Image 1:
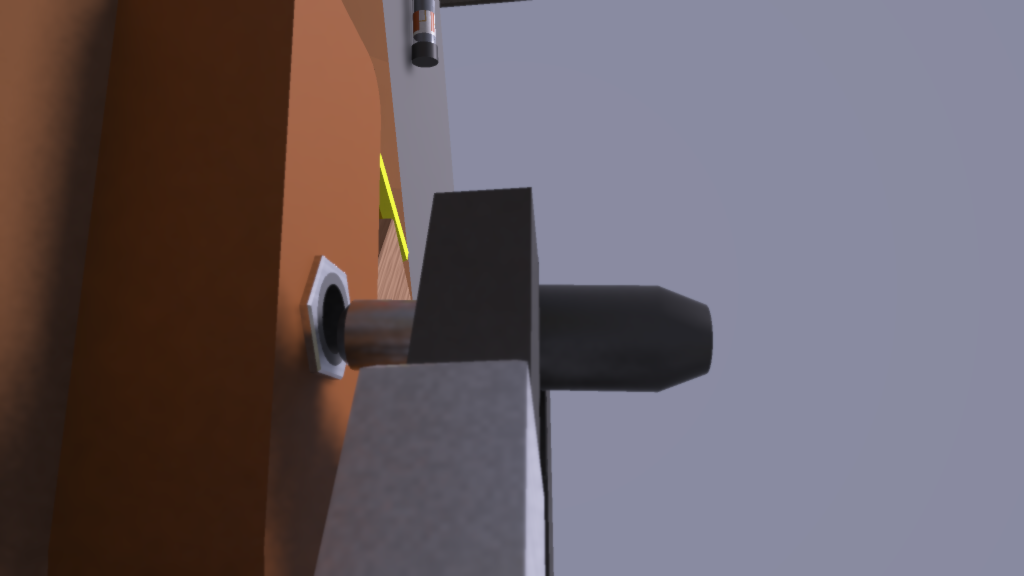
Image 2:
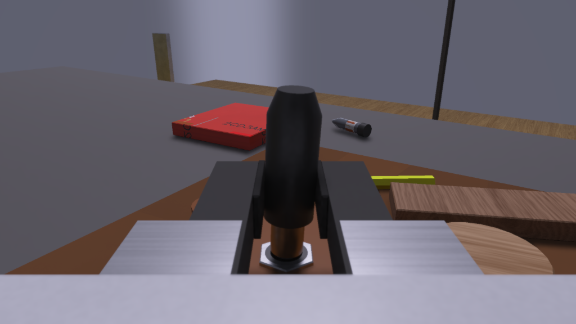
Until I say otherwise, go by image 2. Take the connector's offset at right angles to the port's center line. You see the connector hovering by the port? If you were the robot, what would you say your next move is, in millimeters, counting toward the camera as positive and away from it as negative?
-3.3 mm
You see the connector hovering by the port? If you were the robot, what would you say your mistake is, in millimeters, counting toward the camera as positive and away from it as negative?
+3.3 mm
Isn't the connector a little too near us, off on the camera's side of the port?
Yes
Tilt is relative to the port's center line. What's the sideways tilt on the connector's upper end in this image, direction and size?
Right, 3°
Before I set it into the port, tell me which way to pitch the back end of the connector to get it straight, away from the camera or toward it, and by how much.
Away from the camera by 2°
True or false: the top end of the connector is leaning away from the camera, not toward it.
False
